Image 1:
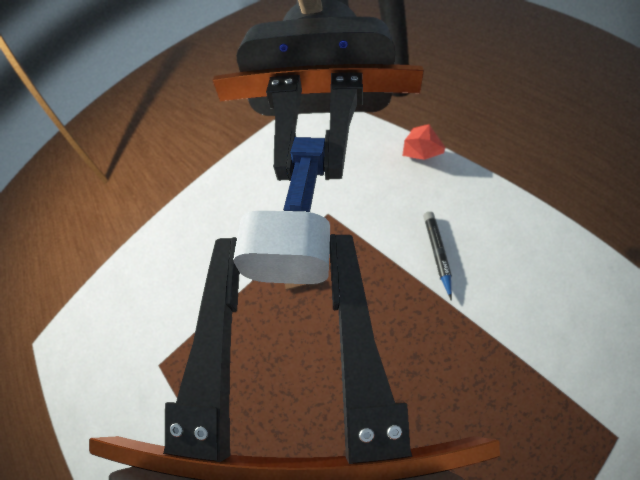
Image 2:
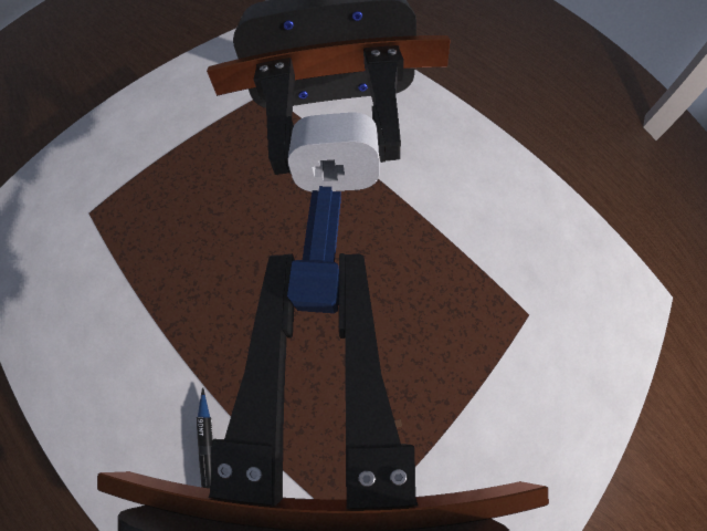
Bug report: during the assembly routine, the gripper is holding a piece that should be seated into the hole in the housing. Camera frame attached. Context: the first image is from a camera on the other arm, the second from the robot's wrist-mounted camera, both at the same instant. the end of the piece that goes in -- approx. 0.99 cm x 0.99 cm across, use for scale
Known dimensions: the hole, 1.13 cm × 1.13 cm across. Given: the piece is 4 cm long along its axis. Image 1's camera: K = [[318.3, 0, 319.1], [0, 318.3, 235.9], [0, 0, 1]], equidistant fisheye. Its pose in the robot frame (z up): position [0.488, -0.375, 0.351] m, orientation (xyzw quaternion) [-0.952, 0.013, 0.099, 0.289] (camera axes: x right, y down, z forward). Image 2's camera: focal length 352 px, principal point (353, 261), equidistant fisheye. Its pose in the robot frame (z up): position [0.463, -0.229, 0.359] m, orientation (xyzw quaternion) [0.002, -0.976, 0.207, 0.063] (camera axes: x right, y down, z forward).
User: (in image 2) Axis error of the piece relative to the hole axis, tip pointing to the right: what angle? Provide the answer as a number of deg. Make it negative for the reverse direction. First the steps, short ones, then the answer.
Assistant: Tip at (326, 194)
30 mm back along its center line: (317, 275)
If it were straight, that would be at (323, 271)
The difference has a component of 6.7 px to the left
At about 3.24 px/mm, that's 6.7 / 3.24 = 2.1 mm
Its tail end leans asin(2.1 / 30) = 4° that way, so its tip points to the right
Answer: 4

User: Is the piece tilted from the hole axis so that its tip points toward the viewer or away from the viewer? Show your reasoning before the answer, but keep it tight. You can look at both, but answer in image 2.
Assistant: Tip at (326, 194)
30 mm back along its center line: (317, 275)
If it were straight, that would be at (323, 271)
The difference has a component of 4.9 px away from the viewer
At about 1.44 px/mm, that's 4.9 / 1.44 = 3.4 mm
Its tail end leans asin(3.4 / 30) = 7° that way, so its tip points toward the viewer
Answer: Toward

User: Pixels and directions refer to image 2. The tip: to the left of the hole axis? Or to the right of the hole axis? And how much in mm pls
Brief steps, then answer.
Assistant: Tip at (326, 194), hole at (328, 171)
Gap along the axis ≈ 9.2 mm
Pushed straight in, it lands at (327, 174)
Its miss has a component of 0.8 px to the left
Scale that way ≈ 2.76 px/mm
Offset = 0.8 / 2.76 = 0.3 mm
Answer: 0.3 mm left

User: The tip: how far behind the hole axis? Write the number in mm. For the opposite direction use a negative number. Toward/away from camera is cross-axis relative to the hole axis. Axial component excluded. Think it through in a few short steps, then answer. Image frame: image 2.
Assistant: Image 2: tip at (326, 194), hole at (328, 171)
Image 1: tip at (296, 213), hole at (292, 231)
Let g be the gap along the axis, d the offset away from image 2's camera, and s the offset to the right in image 2
s ≈ -0.3 mm
In image 2 it looks 8.1 mm out along the axis: 0.73 g + 0.68 d = 8.1
In image 1 it looks 7.1 mm out along the axis: 0.87 g - 0.47 d - 0.14 s = 7.1
Solving: g = 9.2 mm, d = 2.0 mm
Answer: 2.0

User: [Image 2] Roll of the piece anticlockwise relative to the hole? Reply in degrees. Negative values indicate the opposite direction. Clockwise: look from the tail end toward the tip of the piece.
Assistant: -4
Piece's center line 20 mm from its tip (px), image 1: (304, 177)
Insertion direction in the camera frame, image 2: [-0.01, -0.88, 0.47]
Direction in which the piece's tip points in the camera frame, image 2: [0.07, -0.92, 0.38]
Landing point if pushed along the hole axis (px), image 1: (294, 234)
